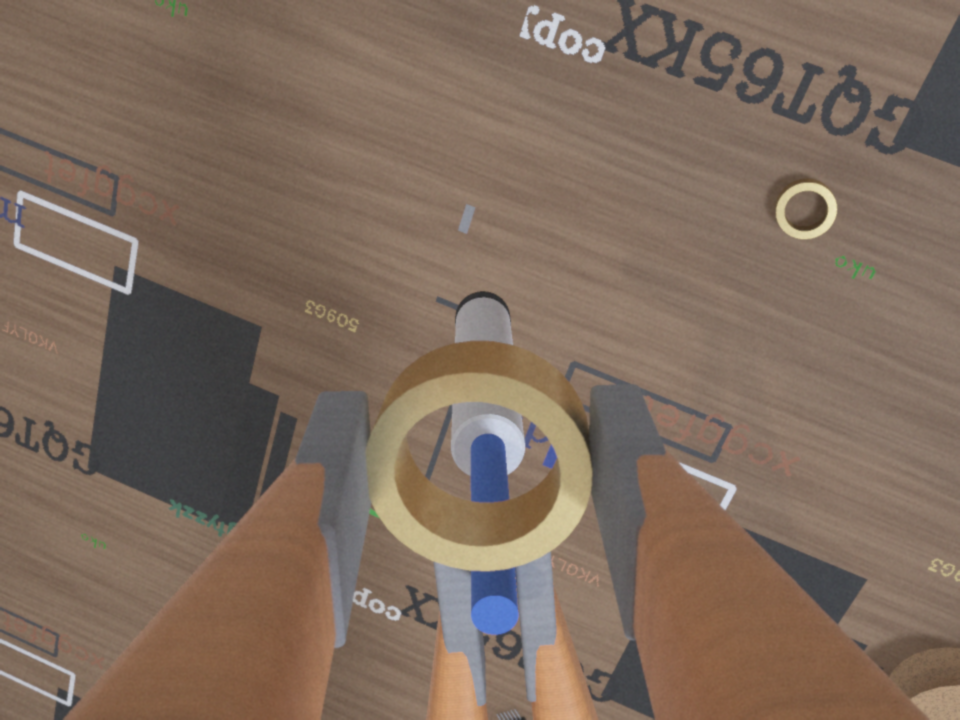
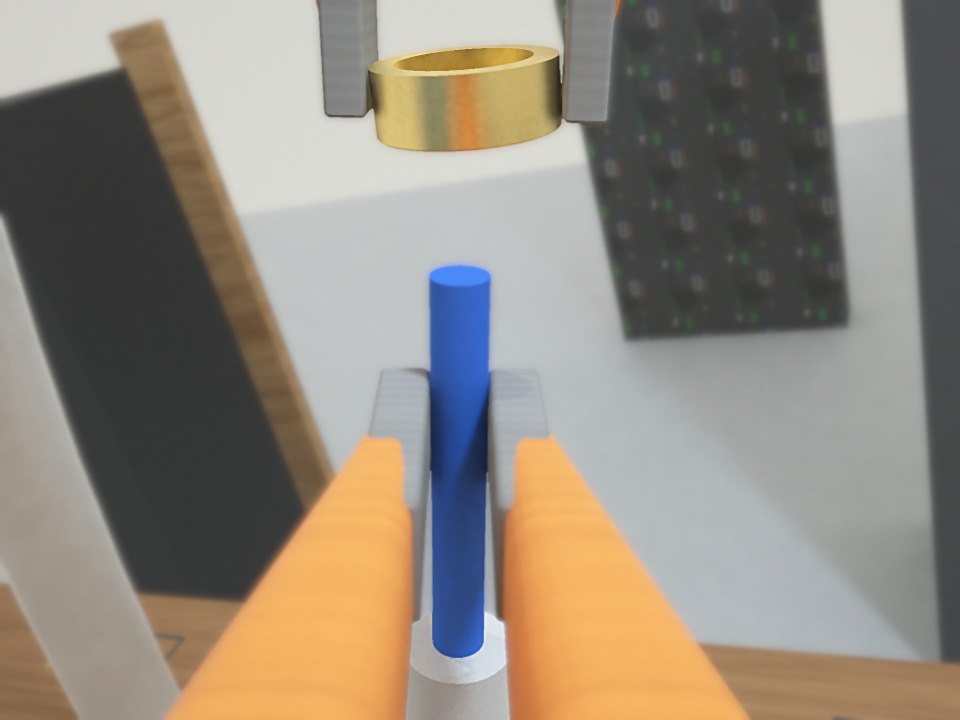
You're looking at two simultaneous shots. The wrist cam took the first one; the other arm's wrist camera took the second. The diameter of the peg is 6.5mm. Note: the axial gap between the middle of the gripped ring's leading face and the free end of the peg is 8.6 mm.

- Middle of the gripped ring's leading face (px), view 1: (483, 436)
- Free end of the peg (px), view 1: (494, 615)
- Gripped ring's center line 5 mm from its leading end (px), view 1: (479, 458)
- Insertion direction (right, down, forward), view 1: [-0.01, -0.38, 0.92]
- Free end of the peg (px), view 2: (459, 275)
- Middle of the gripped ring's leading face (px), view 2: (469, 130)
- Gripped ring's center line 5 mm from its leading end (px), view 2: (466, 90)
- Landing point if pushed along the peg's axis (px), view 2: (468, 194)
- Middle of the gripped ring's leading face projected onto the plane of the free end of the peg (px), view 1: (482, 405)
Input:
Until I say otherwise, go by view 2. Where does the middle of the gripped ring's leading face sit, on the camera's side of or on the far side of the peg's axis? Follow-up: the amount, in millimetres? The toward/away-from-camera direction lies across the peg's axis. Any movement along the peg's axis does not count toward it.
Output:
32.0 mm to the far side
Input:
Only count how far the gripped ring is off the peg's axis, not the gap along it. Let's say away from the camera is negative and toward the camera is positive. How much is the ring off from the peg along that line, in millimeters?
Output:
-32.0 mm
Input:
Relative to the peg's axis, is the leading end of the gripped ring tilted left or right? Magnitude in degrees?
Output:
5.2° right
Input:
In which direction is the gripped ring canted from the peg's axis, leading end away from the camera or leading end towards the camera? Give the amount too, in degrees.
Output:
0.9° away
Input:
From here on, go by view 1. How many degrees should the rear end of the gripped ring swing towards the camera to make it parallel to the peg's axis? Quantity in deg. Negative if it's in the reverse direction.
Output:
1.1
